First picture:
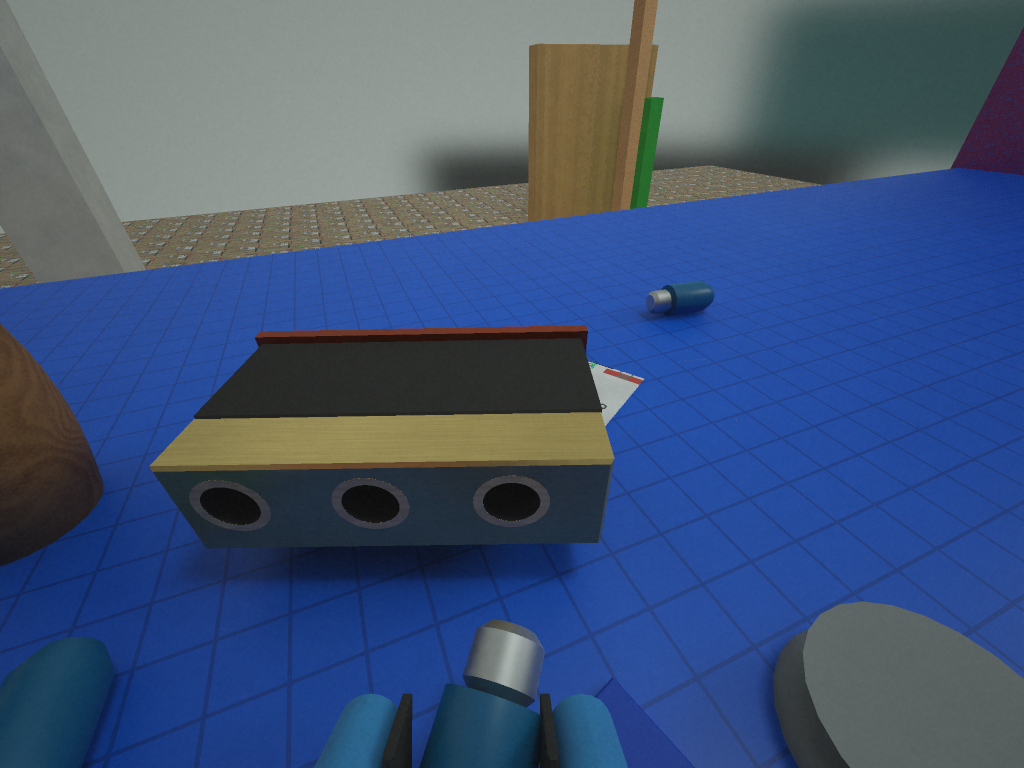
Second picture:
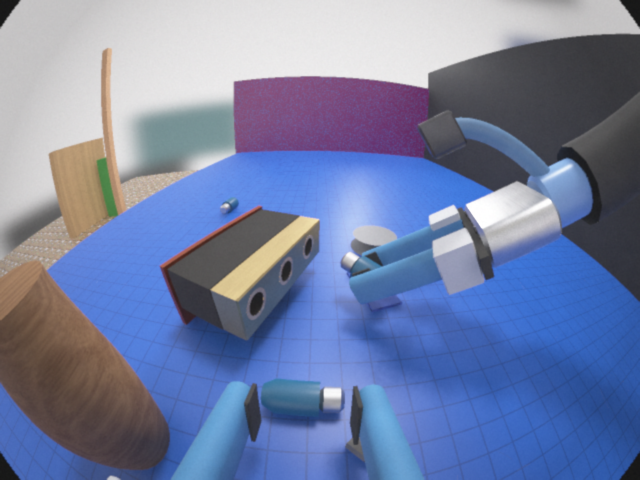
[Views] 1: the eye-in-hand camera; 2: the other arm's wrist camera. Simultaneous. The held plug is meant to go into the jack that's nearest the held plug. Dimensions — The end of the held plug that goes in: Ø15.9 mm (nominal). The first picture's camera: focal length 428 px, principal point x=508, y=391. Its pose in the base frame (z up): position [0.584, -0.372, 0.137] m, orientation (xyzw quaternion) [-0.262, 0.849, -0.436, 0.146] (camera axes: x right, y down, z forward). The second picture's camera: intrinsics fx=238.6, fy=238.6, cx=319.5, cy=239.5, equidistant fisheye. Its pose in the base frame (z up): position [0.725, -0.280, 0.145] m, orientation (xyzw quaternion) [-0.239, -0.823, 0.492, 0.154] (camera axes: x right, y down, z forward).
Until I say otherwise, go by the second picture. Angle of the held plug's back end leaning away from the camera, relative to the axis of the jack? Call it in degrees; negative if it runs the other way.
-7
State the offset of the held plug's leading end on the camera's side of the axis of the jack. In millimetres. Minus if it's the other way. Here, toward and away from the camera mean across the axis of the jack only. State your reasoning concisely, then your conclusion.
The second picture: tip at x=344, y=258, jack at x=308, y=246
The first picture: tip at x=512, y=629, jack at x=511, y=502
Let g be the gap along the axis, d the offset away from the second picture's camera, and s the offset downward in the second picture
s ≈ 3.2 mm
In the second picture it looks 31.8 mm out along the axis: 0.93 g + 0.36 d = 31.8
In the first picture it looks -0.1 mm across the axis (right is positive): 0.85 d - 0.53 s = -0.1
Solving: g = 33.5 mm, d = 1.9 mm
Final answer: -1.9
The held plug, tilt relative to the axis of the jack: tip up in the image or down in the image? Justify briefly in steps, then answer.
Tip at x=344, y=258
10 mm back along its center line: x=353, y=264
If it were straight, that would be at x=355, y=261
The difference has a component of 3.9 px down in the image
At about 1.19 px/mm, that's 3.9 / 1.19 = 3.3 mm
Its back end leans asin(3.3 / 10) = 19° that way, so its tip points up in the image
Final answer: Up
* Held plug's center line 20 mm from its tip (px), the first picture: x=486, y=738
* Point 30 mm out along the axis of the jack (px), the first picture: x=512, y=606
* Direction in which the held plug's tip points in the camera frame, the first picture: [0.27, -0.72, 0.64]
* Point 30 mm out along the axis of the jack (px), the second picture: x=340, y=253
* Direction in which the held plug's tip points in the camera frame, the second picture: [-0.76, -0.48, 0.43]
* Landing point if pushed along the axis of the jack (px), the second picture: x=308, y=250
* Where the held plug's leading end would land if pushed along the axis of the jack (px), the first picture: x=511, y=511
